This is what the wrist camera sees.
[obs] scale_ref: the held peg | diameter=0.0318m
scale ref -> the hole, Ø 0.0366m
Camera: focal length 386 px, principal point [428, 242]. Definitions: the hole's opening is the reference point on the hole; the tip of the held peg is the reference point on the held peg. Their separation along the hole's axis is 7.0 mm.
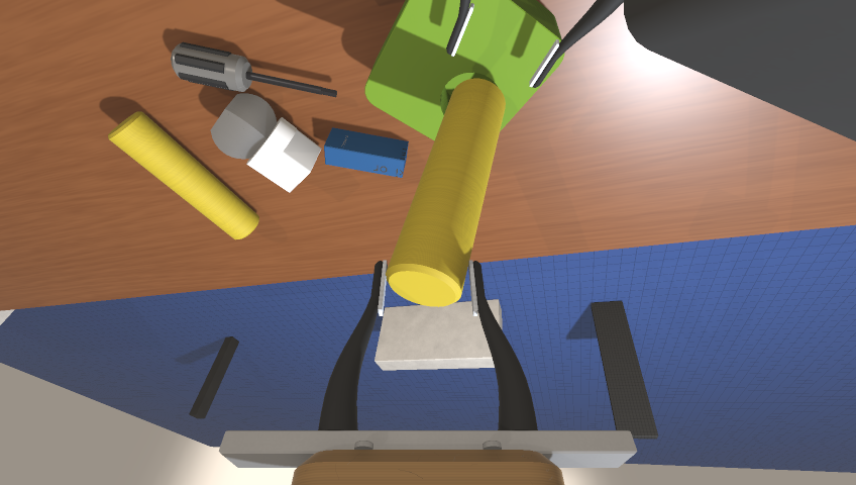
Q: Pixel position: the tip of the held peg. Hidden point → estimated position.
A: [478, 101]
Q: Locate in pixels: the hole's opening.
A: [470, 102]
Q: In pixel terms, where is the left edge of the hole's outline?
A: [440, 102]
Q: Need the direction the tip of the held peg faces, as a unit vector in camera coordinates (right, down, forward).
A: [0.25, -0.80, 0.55]
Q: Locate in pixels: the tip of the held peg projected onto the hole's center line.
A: [470, 108]
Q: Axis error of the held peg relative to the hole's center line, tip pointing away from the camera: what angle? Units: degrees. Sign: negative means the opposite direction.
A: -6
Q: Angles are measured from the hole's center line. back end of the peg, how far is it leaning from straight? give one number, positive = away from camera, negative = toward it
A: +6°
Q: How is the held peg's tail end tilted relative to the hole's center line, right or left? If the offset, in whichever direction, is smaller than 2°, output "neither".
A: left
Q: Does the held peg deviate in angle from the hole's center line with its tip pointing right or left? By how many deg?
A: right, 9°
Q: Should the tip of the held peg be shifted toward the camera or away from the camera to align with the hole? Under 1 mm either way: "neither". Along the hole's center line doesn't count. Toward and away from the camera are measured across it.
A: away
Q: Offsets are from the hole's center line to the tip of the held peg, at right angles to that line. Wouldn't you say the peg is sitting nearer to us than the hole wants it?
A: Yes
